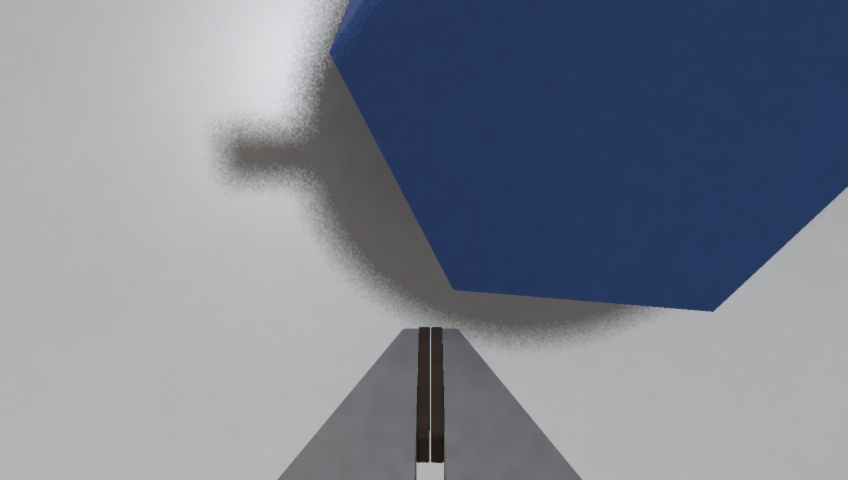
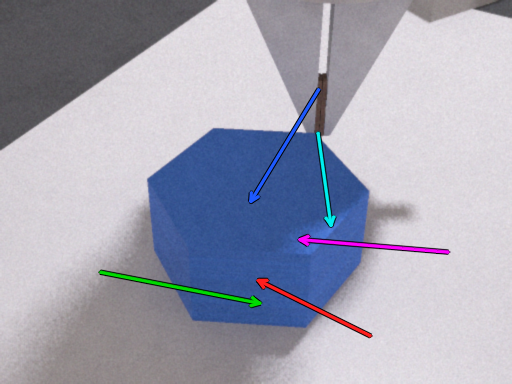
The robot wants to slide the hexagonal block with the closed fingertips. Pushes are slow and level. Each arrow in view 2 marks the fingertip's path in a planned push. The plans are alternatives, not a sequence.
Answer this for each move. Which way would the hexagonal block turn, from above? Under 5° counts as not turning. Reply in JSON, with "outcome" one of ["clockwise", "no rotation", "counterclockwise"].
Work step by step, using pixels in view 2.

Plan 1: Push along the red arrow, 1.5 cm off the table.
Center of mass: (256, 222)
Path: (370, 335) to (258, 280)
Looking along the push, its line passes 2.3 cm left of the center of mass.
Pushing on the left turns it clockwise.
Answer: {"outcome": "clockwise"}

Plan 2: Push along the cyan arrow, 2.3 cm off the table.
Center of mass: (256, 222)
Path: (318, 133) to (331, 225)
Looking along the push, its line passes 2.7 cm left of the center of mass.
Pushing on the left turns it clockwise.
Answer: {"outcome": "clockwise"}
